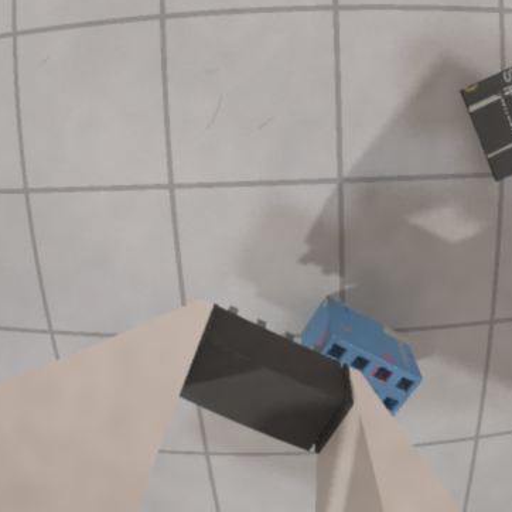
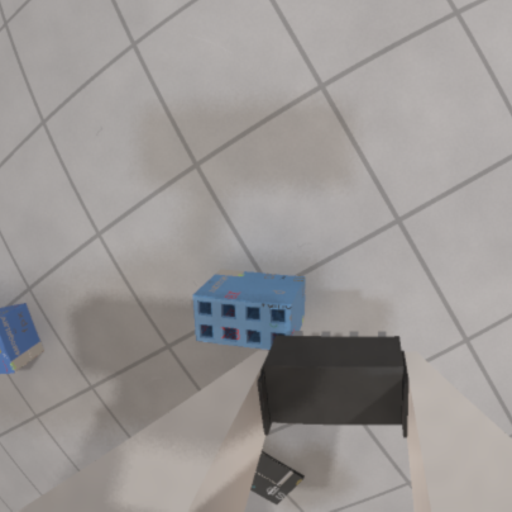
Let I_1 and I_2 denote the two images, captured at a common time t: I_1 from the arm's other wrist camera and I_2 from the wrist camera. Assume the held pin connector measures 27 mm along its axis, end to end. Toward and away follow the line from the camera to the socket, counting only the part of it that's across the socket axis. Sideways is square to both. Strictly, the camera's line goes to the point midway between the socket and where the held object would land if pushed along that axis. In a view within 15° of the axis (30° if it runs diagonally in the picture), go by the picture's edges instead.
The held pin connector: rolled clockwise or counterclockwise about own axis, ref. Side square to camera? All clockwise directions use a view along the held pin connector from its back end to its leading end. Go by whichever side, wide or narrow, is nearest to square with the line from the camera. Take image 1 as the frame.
Clockwise

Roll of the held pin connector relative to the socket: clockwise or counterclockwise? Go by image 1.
Counterclockwise

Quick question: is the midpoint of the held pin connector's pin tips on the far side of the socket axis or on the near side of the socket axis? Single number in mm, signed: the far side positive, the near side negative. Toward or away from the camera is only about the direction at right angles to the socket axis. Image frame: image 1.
-19
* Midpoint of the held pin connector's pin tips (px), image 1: (267, 342)
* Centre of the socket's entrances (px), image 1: (363, 379)
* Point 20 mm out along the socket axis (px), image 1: (372, 419)
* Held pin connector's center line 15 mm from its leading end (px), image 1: (263, 371)
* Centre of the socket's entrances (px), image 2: (241, 324)
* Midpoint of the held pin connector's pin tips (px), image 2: (340, 347)
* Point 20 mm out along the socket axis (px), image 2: (221, 352)
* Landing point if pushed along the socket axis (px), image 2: (342, 336)
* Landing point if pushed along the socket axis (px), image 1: (268, 328)

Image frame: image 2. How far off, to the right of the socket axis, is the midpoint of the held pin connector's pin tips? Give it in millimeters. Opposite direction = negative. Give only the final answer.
30

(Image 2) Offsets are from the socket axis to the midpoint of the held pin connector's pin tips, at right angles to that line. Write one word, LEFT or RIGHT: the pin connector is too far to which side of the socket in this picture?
RIGHT
